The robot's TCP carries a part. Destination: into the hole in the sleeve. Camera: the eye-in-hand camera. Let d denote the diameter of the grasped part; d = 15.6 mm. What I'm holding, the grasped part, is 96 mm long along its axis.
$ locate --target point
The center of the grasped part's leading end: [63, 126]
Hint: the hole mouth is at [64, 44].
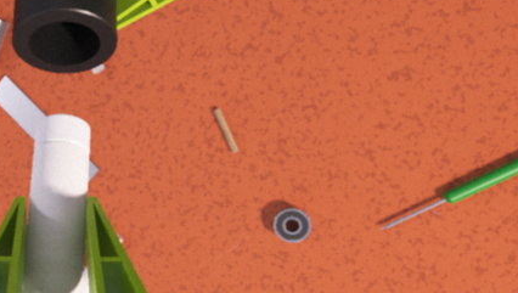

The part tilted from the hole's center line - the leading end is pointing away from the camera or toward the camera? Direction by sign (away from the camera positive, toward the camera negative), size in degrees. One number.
4
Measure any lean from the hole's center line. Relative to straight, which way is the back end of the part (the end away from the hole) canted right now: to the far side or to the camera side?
Camera side
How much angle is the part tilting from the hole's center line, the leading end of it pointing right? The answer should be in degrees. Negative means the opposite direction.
2
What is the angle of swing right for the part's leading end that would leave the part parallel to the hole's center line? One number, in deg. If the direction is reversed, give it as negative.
-2
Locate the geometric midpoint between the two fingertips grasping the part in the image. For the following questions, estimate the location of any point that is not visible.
[56, 216]
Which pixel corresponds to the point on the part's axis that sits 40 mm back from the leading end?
[54, 259]
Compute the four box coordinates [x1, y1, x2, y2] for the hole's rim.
[28, 21, 100, 65]
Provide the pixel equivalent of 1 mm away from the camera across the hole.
2.0
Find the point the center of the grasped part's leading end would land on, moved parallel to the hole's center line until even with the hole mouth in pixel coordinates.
[64, 44]
